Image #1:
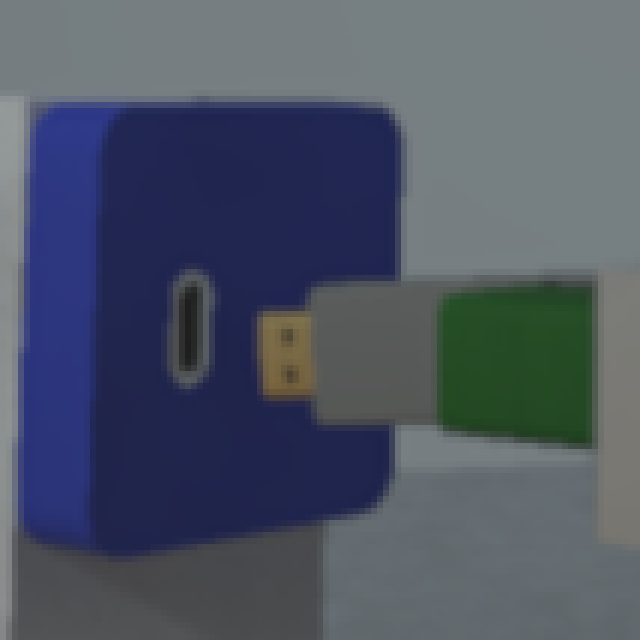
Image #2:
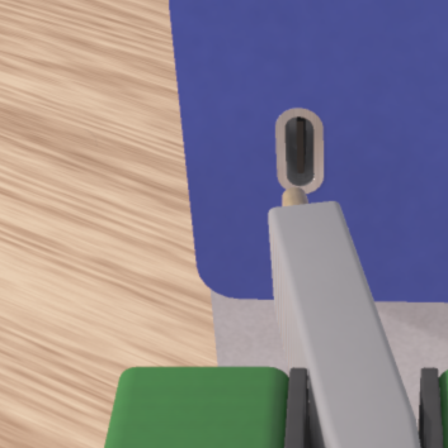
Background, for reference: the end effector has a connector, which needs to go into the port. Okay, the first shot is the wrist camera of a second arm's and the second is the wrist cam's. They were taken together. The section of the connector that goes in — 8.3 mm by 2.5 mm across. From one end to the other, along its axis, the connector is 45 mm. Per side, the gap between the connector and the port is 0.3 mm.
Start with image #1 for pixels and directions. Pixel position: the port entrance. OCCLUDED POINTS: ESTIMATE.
(190, 328)
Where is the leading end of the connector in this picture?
(266, 355)
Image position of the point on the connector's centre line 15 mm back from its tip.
(405, 351)
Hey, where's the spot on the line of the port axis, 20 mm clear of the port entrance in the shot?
(345, 345)
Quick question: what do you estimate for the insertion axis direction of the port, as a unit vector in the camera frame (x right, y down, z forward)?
[-0.81, 0.00, 0.59]
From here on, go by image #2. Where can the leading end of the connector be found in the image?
(295, 221)
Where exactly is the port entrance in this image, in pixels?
(299, 152)
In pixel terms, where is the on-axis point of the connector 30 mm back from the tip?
(348, 404)
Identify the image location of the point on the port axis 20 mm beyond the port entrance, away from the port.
(290, 267)
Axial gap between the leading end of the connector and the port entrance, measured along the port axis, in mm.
10.1 mm
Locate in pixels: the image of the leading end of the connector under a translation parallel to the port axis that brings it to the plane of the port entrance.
(299, 165)
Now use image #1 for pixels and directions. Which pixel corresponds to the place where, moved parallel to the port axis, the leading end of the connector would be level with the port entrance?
(189, 346)
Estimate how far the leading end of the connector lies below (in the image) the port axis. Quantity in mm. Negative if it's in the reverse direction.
+1.7
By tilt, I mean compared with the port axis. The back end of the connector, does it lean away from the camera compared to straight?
Yes
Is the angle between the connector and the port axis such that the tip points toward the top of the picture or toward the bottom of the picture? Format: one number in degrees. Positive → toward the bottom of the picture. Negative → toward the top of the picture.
+7
